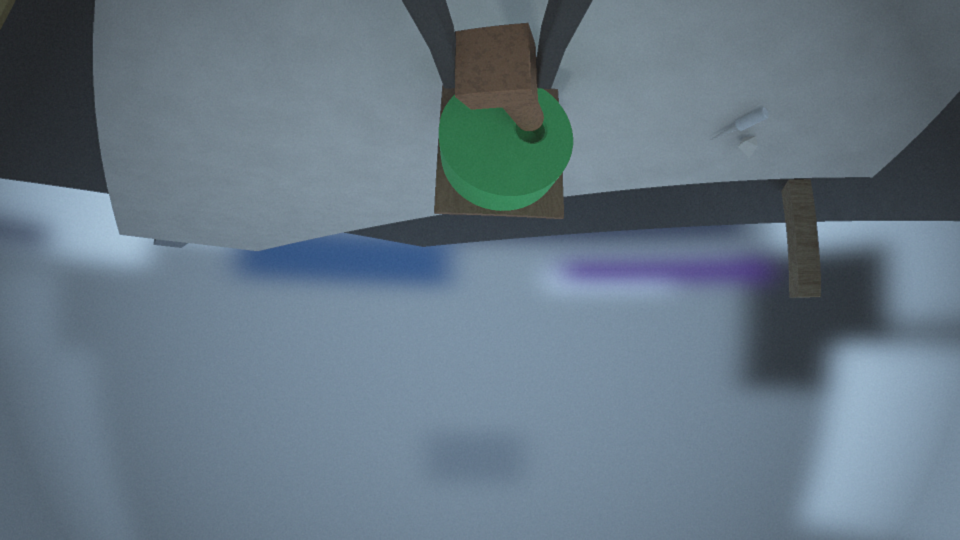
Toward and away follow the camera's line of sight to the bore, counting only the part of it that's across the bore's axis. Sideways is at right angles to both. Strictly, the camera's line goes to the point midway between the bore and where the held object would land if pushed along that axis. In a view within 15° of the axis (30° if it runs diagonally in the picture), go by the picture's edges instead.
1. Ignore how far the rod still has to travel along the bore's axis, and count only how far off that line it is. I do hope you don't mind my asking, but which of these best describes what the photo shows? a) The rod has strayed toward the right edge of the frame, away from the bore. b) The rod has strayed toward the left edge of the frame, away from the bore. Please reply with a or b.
b
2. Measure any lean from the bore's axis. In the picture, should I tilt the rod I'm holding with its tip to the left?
Yes
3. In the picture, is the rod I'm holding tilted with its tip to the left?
No
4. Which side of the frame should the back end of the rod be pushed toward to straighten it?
Right
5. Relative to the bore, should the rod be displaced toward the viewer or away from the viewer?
Toward the viewer
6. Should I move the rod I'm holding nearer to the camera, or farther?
I should move it nearer.
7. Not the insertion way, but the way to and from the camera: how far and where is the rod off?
2.9 mm too far from the camera
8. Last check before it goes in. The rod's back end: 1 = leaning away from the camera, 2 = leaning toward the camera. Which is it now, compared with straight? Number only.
2
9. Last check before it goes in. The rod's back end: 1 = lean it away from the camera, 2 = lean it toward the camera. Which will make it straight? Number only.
1
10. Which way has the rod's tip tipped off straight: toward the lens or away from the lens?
Away from the lens, by 21.4°.
